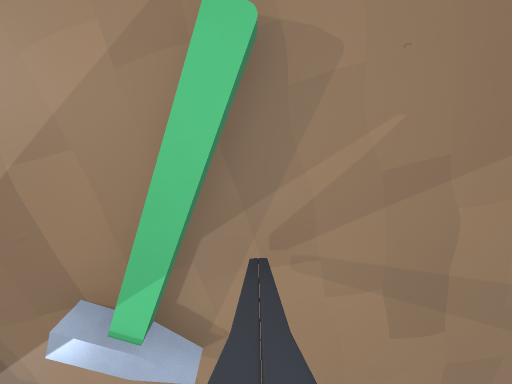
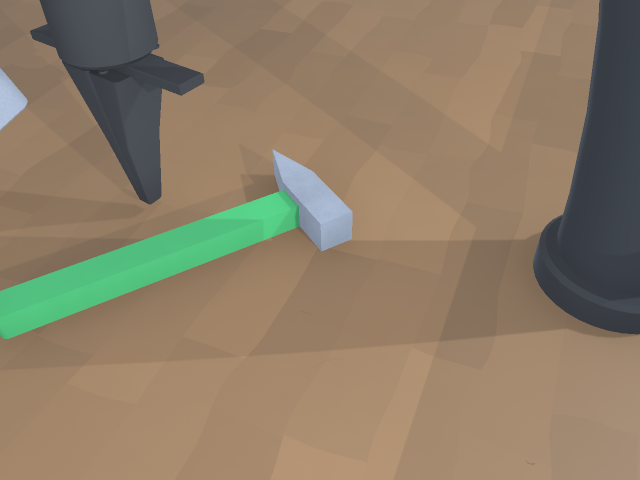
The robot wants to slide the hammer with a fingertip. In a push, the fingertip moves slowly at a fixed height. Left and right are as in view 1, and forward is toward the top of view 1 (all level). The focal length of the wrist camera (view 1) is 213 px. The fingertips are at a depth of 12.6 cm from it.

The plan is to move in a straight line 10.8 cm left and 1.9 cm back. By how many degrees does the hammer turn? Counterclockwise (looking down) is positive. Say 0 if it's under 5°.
55
